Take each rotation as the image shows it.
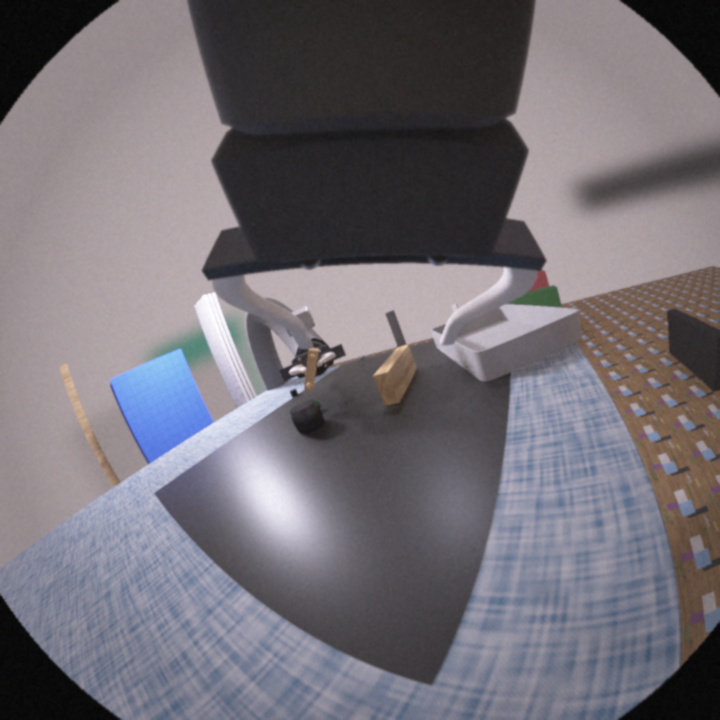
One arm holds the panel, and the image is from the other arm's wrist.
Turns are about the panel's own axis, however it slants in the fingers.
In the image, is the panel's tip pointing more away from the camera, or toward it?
toward

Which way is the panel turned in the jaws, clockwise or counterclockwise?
clockwise
